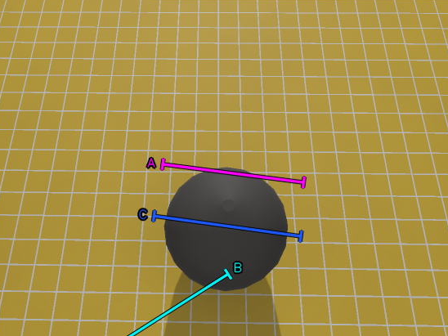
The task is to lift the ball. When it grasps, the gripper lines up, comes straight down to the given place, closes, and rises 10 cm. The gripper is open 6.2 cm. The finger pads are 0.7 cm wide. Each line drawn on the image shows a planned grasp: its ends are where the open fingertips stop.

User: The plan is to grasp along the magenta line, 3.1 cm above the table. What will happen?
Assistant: It slips out as the fingers close.
